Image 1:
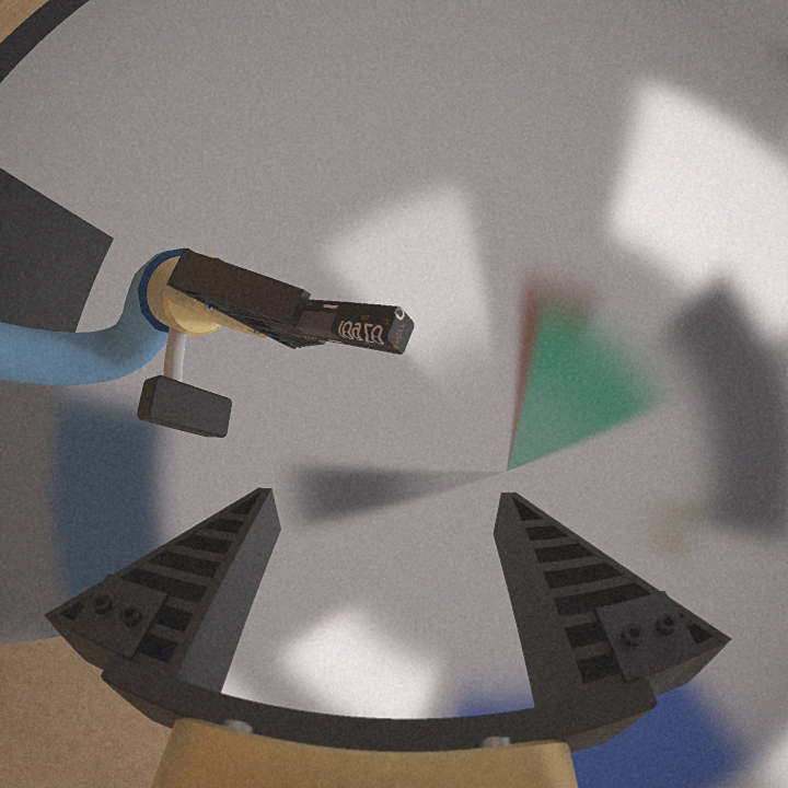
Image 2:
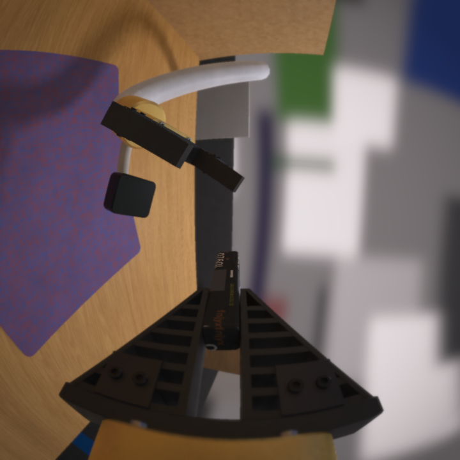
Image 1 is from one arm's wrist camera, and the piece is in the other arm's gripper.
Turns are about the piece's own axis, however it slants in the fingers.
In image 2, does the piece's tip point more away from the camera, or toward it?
Away
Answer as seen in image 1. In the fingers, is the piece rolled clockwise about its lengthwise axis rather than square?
Yes
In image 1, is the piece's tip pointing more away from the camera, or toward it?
Toward
